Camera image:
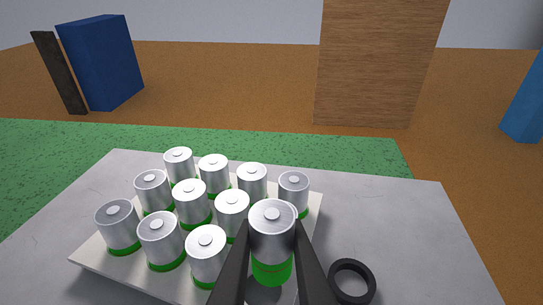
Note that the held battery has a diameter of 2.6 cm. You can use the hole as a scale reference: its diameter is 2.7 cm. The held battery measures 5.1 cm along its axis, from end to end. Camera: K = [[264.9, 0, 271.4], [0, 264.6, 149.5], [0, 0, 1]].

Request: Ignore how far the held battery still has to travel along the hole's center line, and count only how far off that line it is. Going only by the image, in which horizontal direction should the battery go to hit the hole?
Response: Leftward
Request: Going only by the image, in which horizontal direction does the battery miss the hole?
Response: Rightward
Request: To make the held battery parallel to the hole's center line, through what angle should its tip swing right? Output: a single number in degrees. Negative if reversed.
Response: 0
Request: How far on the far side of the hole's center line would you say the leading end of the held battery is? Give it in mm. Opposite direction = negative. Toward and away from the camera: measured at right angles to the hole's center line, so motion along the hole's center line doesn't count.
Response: 4.4
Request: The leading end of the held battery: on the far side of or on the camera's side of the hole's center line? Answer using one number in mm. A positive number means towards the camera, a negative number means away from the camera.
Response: -4.4
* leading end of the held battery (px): (271, 267)
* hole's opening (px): (261, 287)
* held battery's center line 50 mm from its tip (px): (271, 214)
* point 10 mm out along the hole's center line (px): (261, 278)
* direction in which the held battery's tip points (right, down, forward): [0.00, 0.83, 0.56]
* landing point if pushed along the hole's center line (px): (271, 280)
